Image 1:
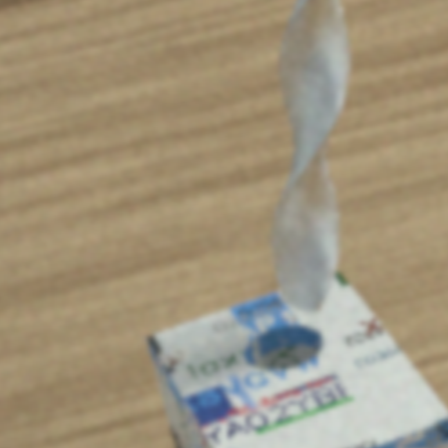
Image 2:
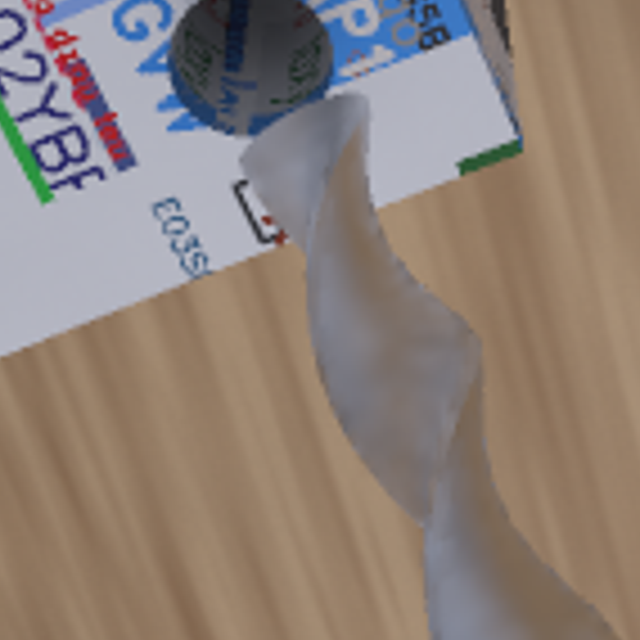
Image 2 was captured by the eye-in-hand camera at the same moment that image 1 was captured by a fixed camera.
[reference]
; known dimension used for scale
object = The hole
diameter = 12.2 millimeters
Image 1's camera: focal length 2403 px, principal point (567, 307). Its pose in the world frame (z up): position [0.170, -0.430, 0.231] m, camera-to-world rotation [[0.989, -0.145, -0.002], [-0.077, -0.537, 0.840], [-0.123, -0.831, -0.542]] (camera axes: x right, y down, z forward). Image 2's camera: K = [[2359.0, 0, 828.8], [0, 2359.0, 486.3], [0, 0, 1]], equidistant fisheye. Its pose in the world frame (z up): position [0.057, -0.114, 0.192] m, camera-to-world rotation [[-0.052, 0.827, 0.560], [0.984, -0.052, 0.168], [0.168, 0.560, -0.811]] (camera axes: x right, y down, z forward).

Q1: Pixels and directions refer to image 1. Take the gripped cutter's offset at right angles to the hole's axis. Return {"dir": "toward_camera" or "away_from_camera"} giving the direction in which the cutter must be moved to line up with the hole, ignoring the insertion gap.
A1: {"dir": "toward_camera"}

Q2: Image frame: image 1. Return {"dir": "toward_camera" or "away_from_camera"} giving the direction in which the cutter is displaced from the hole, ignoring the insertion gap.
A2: {"dir": "away_from_camera"}

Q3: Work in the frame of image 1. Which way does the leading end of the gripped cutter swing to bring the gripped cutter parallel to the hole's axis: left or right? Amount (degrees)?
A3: 14.6° right

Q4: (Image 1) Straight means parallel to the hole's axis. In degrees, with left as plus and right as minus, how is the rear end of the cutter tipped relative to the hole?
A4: -14.6°

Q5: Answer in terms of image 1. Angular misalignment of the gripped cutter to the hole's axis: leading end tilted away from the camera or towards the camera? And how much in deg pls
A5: 13.5° towards

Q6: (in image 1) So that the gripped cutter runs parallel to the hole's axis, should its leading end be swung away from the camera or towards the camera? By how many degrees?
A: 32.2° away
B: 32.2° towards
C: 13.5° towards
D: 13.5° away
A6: D

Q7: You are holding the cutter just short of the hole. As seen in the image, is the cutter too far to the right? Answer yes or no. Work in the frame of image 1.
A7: Yes
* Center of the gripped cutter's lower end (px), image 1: (301, 302)
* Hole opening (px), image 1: (284, 347)
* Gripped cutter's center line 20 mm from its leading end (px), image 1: (308, 174)
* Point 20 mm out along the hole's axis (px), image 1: (258, 235)
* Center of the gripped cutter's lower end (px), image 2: (304, 133)
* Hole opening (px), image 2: (250, 62)
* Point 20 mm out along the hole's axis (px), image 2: (236, 186)
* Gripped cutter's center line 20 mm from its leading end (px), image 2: (380, 315)
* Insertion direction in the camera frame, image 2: [-0.17, -0.56, 0.81]
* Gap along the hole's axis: 5 mm
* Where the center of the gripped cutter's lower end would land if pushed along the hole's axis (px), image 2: (306, 104)
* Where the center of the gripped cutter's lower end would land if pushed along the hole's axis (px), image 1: (307, 330)

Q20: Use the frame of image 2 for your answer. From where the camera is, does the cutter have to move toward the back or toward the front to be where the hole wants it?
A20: front

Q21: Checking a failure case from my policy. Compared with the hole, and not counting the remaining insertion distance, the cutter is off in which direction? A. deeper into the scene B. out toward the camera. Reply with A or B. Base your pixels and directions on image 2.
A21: A
